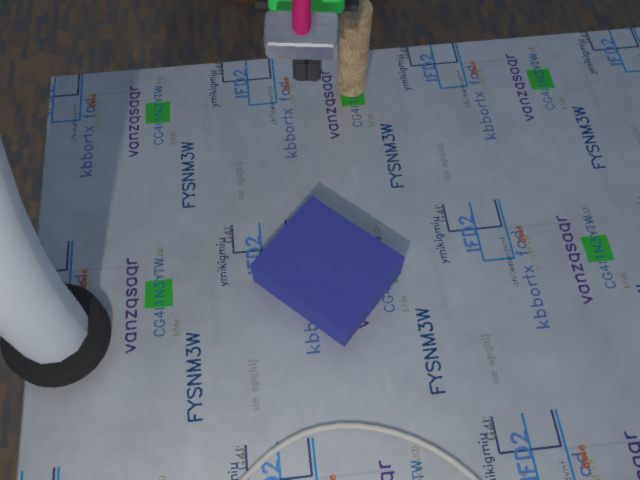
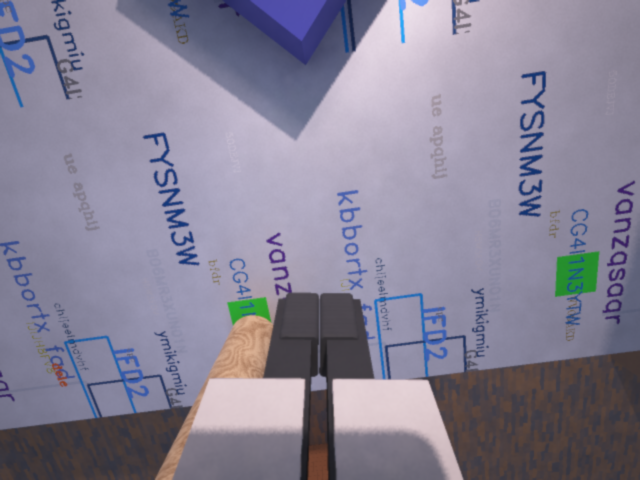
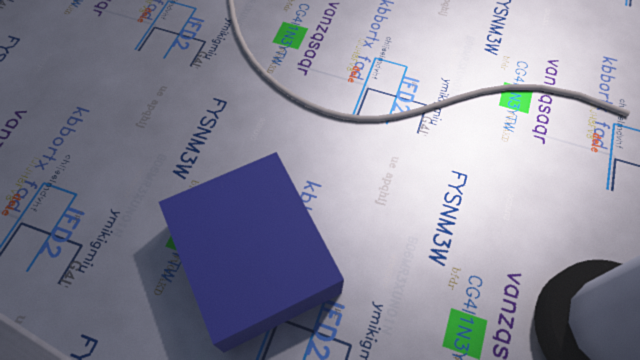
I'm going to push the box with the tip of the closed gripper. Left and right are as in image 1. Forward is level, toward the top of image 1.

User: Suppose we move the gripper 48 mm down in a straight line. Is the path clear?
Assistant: Yes.
